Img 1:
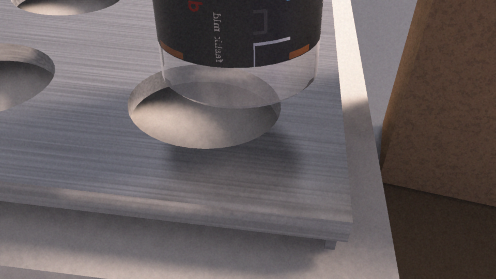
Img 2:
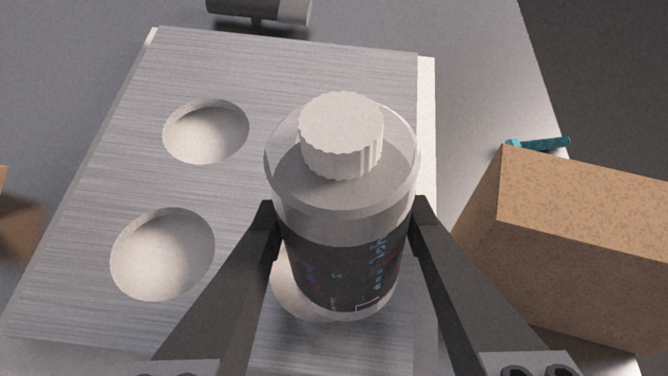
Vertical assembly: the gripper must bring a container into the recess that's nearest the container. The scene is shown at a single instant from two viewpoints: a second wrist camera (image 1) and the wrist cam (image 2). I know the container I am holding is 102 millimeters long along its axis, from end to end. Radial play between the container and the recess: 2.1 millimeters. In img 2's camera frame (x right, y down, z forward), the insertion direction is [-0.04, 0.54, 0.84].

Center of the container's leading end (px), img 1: (240,71)
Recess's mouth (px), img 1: (205,101)
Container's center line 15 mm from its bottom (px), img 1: (238,26)
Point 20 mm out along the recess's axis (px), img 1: (205,48)
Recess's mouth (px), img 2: (321,270)
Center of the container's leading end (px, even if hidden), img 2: (345,271)
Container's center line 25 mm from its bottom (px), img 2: (344,247)
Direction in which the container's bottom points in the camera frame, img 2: [0.04, 0.57, 0.82]
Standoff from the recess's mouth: 16 mm
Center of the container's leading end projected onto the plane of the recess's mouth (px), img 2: (343,283)
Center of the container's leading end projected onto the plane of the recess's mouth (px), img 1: (237,113)
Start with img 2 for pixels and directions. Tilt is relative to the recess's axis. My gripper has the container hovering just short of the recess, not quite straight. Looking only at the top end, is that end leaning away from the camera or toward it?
Away from the camera.
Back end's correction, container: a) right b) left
a
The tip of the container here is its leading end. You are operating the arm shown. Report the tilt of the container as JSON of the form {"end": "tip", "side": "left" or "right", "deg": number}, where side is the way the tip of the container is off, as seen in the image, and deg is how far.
{"end": "tip", "side": "right", "deg": 4}
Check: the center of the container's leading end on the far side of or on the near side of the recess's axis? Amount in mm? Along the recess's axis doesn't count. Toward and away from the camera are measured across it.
6 mm to the near side
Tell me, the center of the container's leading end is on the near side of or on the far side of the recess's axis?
Near side
